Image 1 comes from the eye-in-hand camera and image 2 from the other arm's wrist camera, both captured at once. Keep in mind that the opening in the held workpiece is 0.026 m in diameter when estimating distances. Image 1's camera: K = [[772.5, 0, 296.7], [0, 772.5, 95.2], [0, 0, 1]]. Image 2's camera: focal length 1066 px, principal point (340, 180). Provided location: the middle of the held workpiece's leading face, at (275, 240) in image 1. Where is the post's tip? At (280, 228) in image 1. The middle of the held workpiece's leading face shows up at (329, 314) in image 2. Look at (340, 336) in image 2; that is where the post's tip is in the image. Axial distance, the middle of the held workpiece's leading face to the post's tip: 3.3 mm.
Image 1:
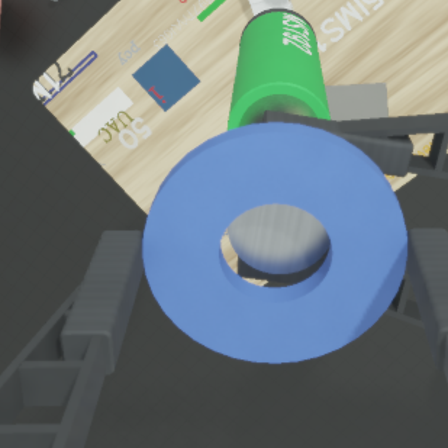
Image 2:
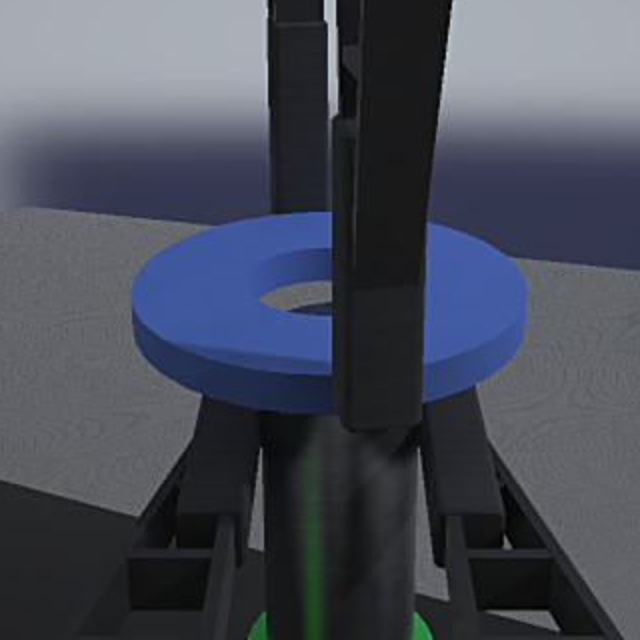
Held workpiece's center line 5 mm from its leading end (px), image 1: (275, 252)
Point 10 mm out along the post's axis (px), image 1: (281, 250)
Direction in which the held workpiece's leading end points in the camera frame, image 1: [-0.03, -0.34, 0.94]
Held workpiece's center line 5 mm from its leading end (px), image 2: (329, 285)
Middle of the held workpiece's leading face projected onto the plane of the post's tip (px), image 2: (329, 333)
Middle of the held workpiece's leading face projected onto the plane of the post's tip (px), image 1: (275, 233)
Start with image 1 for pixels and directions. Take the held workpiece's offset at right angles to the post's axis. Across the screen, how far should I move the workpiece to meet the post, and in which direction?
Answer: 1.2 mm to the right
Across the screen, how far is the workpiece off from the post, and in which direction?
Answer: 1.2 mm to the left
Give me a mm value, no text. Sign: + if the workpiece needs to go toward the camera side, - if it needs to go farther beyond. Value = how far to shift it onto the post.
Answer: 1.5
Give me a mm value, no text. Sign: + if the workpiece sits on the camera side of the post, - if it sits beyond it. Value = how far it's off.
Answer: -1.5
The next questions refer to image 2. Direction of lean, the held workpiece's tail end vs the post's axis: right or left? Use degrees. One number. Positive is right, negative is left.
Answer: 0
